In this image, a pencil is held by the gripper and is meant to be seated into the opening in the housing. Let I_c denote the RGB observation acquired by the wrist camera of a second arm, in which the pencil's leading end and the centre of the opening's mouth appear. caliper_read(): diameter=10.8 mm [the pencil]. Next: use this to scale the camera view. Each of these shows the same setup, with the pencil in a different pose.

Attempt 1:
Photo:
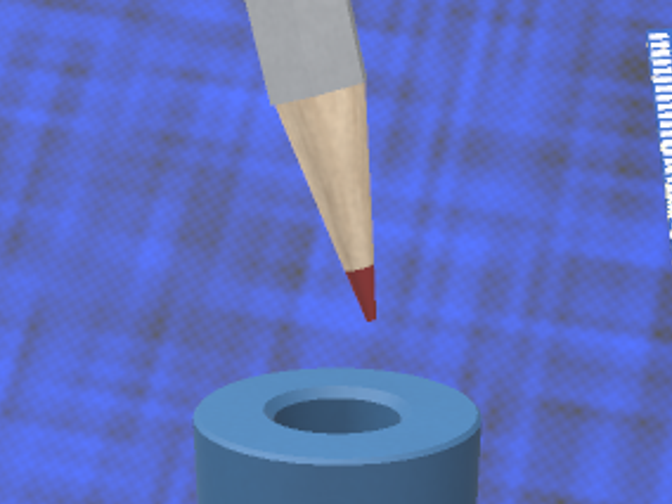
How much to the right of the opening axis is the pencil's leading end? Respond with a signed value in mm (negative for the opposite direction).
3.2
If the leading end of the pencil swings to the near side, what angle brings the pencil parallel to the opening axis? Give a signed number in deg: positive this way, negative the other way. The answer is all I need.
-1
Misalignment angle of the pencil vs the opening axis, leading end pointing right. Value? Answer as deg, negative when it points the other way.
14
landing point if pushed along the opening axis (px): (371, 332)
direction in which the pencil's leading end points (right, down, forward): [0.23, 0.89, 0.40]
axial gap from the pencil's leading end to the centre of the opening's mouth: 1.4 mm

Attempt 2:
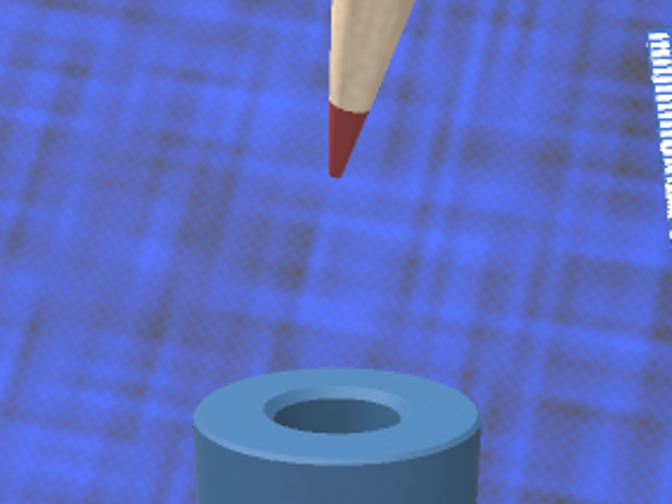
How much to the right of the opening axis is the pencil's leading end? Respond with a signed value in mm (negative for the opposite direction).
-0.3
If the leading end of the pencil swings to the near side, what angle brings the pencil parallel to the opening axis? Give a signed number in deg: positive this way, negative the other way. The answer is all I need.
16
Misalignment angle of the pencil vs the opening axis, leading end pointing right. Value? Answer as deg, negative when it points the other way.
-11
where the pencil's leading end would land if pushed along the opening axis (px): (334, 416)
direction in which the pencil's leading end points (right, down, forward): [-0.20, 0.72, 0.66]
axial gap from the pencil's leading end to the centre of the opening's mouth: 20.1 mm

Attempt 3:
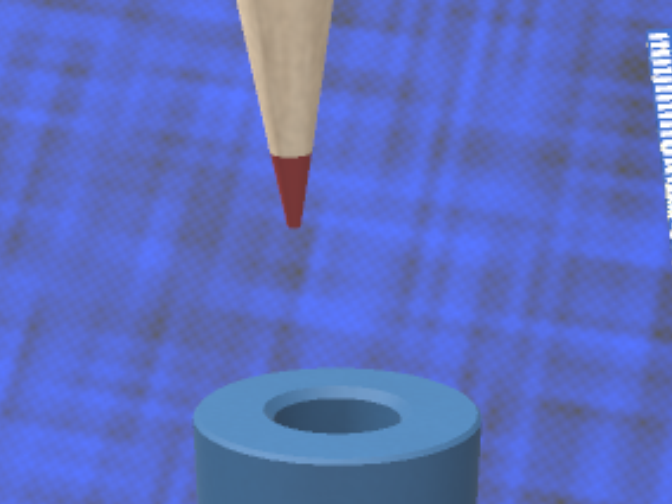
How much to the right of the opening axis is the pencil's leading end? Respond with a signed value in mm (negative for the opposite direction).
-3.5
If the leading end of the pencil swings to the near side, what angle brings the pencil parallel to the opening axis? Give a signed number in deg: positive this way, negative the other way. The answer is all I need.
9
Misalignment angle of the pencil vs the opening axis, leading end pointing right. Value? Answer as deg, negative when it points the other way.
1
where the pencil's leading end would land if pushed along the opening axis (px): (296, 425)
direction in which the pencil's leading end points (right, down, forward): [0.01, 0.82, 0.58]
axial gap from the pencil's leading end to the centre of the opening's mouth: 16.6 mm

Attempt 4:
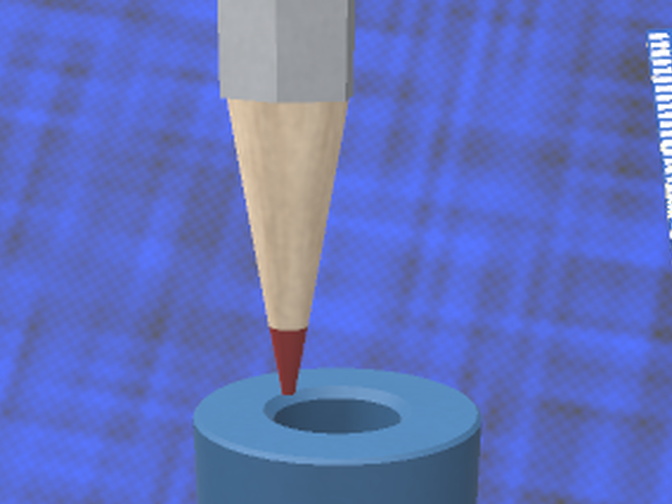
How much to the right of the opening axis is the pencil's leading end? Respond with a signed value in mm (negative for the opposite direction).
-4.2
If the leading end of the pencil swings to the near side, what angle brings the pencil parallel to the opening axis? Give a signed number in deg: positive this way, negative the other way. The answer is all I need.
0
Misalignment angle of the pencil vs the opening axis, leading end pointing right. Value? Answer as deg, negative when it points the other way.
-1
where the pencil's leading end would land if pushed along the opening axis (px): (289, 425)
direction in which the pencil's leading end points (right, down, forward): [-0.02, 0.90, 0.44]
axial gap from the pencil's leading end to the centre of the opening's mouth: 2.8 mm

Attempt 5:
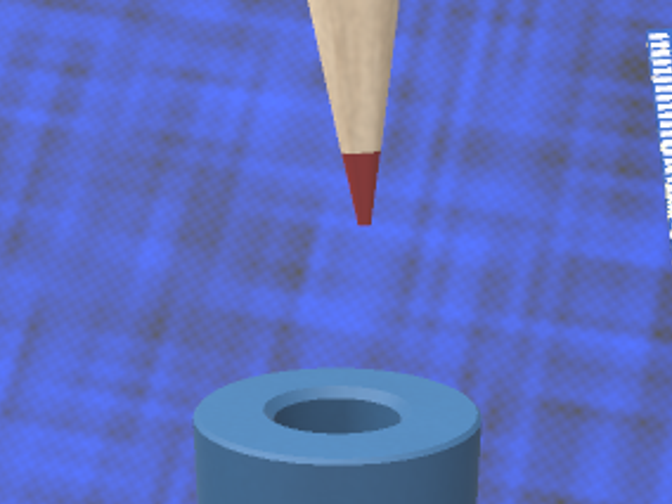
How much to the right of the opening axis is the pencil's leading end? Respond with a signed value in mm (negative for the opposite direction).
2.2
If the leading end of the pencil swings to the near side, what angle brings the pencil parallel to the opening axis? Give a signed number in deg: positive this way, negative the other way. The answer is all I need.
-2
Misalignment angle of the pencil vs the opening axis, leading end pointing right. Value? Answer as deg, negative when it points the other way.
3
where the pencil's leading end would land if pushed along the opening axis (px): (362, 406)
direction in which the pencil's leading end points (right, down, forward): [0.06, 0.91, 0.41]
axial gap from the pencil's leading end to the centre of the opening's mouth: 15.8 mm

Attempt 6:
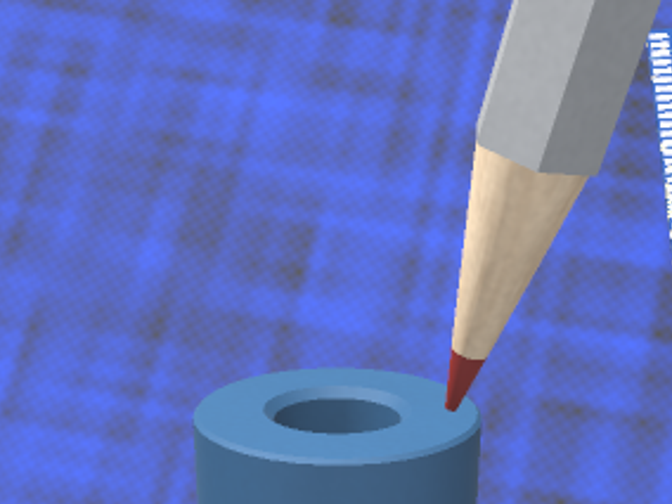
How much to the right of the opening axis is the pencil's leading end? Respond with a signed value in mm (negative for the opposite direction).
10.0
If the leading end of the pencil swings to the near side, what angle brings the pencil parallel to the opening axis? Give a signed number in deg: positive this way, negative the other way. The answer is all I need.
11
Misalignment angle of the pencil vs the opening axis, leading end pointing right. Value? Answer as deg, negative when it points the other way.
-13
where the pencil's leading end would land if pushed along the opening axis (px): (450, 411)
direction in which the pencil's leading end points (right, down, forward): [-0.22, 0.77, 0.60]
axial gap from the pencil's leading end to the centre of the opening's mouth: 0.3 mm

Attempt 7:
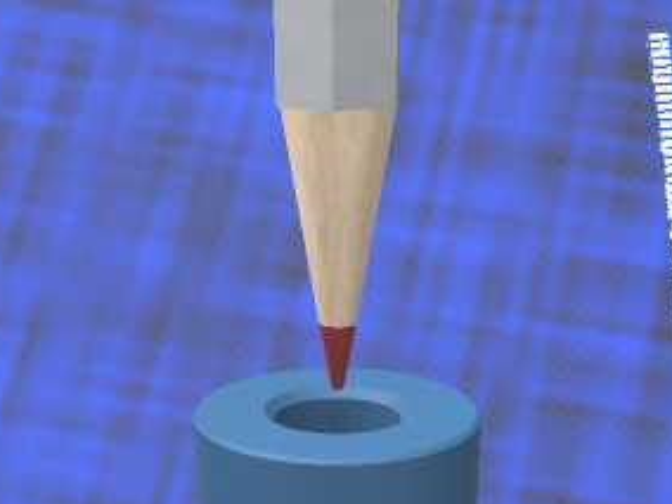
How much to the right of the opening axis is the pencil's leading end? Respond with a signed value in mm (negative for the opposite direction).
0.0
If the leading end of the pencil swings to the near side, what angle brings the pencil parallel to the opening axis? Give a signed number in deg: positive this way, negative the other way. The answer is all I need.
0
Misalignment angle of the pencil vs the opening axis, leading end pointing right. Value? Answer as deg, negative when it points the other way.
0
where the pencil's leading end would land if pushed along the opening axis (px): (337, 408)
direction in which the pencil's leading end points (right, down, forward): [0.00, 0.90, 0.44]
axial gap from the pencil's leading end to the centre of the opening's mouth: 1.9 mm

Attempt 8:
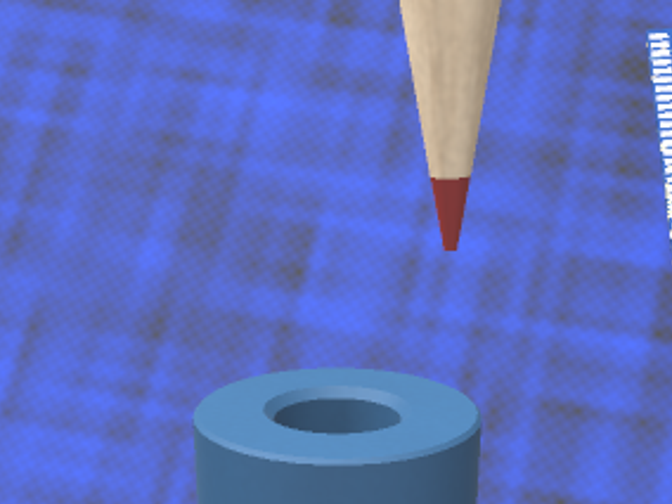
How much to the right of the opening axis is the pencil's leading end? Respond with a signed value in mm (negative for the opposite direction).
9.2
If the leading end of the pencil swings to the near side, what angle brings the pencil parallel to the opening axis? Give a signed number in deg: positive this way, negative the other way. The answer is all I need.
0
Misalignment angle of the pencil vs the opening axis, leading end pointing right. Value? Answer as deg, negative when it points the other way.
3
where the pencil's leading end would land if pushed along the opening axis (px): (443, 417)
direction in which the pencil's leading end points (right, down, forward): [0.04, 0.90, 0.44]
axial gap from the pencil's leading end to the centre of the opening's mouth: 14.3 mm
